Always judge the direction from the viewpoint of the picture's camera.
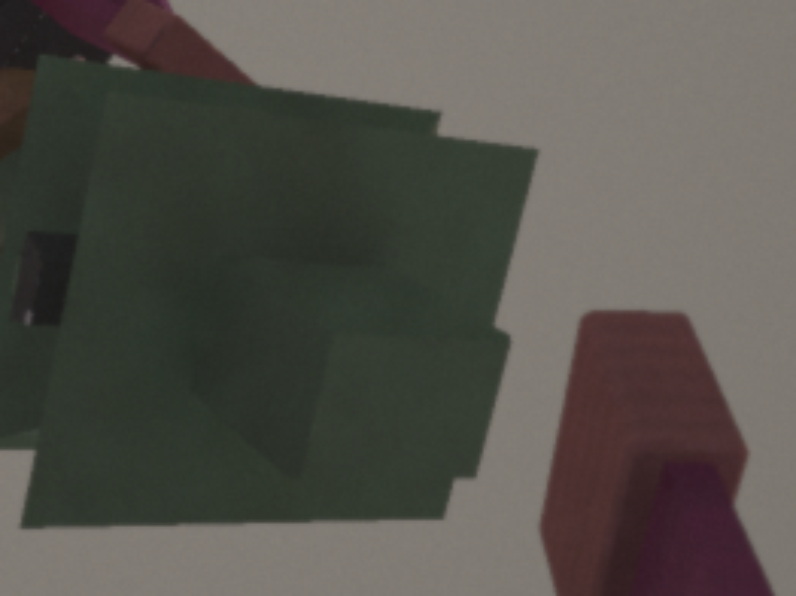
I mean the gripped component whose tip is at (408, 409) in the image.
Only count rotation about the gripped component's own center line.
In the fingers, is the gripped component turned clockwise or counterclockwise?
counterclockwise
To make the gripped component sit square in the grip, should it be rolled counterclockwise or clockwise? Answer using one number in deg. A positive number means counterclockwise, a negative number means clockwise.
-28
